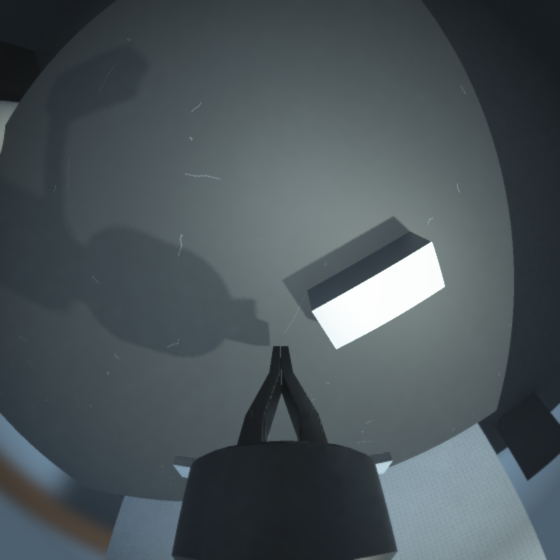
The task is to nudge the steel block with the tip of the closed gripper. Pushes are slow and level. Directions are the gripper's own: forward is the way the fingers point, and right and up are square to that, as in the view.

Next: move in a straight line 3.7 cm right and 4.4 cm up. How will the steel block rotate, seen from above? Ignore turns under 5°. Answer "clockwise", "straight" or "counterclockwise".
clockwise

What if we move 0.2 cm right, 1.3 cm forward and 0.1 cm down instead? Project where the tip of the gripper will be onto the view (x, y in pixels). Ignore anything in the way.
[283, 348]

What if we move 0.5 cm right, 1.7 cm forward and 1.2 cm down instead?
[286, 355]

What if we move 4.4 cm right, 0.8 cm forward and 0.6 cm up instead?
[340, 341]

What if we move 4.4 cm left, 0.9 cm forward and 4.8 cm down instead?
[229, 392]
